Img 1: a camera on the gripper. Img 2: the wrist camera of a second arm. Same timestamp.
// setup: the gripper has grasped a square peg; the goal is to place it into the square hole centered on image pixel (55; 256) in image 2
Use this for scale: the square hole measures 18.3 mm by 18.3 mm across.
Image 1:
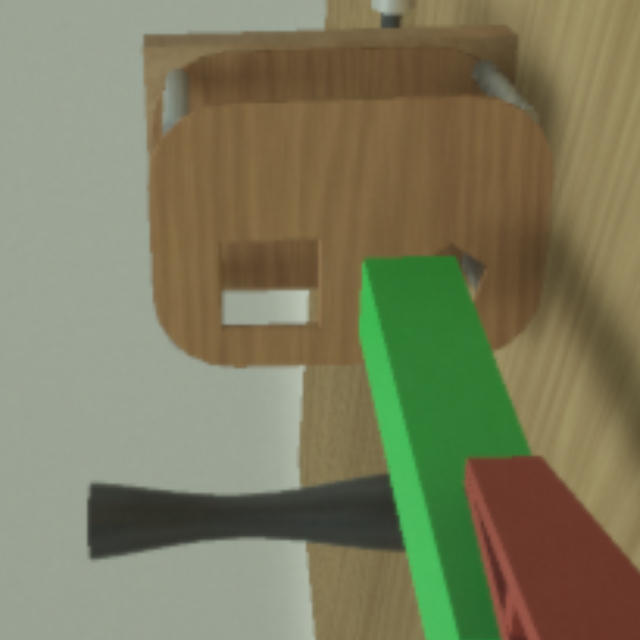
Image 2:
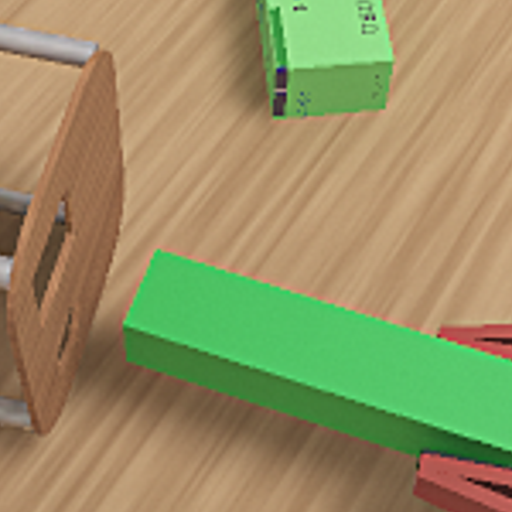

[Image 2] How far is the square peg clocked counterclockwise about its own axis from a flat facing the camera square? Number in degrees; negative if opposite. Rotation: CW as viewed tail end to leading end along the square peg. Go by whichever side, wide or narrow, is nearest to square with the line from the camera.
-23
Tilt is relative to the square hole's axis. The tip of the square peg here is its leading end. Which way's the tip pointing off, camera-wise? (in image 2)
Away from the camera.
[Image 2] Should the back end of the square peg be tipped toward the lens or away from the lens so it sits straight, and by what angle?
Away from the lens, 3°
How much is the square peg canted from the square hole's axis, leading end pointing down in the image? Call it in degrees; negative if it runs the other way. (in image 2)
-5
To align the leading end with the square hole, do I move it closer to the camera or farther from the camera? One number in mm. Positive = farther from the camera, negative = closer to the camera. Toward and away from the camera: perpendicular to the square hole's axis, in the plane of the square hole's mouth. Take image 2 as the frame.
-23.1
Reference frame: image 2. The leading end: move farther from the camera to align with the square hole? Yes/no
No
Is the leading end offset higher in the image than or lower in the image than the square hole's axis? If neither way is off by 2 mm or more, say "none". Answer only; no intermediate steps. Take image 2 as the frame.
Lower
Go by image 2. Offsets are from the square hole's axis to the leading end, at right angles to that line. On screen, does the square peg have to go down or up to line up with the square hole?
Up
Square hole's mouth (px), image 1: [270, 285]
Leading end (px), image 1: [406, 295]
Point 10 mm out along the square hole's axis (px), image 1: [274, 311]
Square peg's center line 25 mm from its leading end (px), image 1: [432, 385]
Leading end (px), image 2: [141, 305]
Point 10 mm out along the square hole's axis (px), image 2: [110, 267]
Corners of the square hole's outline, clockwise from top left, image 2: [67, 185], [75, 234], [42, 326], [33, 280]
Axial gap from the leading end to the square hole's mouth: 13.5 mm
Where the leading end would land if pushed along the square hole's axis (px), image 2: [72, 290]
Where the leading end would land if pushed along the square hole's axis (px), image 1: [393, 260]
